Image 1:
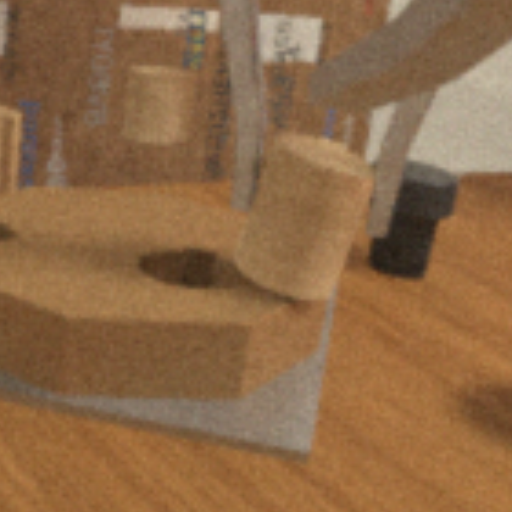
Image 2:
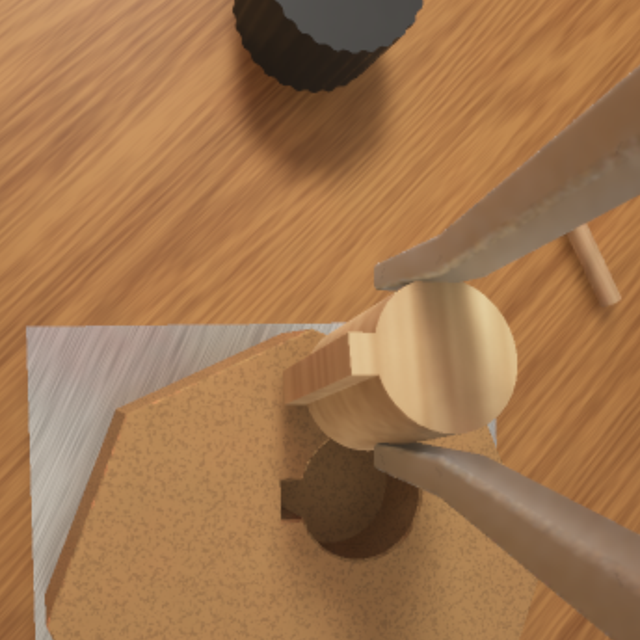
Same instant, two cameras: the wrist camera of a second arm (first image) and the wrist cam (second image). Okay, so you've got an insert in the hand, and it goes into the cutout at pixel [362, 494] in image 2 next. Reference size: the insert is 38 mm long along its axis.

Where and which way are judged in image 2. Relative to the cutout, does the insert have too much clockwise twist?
Yes.
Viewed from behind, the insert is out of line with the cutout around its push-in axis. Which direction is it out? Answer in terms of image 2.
Clockwise
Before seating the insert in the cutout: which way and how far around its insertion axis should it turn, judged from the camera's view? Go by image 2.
counterclockwise 2°
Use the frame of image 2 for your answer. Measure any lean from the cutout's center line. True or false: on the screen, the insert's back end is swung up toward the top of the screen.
True
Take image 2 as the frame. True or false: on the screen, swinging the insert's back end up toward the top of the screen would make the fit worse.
True
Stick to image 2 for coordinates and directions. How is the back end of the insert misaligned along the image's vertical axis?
Tilted up
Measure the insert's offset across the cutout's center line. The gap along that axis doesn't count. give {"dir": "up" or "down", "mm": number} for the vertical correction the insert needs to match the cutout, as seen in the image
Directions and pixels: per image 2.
{"dir": "down", "mm": 25.4}
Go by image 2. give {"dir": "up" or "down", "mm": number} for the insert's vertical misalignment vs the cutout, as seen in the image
{"dir": "up", "mm": 25.4}
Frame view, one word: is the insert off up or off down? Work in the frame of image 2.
up
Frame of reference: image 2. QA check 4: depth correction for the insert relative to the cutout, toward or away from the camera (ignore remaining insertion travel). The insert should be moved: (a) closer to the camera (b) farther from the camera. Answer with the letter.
b
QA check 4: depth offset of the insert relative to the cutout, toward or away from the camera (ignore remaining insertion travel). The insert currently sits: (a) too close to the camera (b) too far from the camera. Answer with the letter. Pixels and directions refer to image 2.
a
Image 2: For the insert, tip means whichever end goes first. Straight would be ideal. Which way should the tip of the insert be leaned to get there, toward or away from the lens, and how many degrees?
Toward the lens, 3°
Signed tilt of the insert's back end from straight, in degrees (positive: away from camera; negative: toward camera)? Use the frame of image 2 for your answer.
-3°
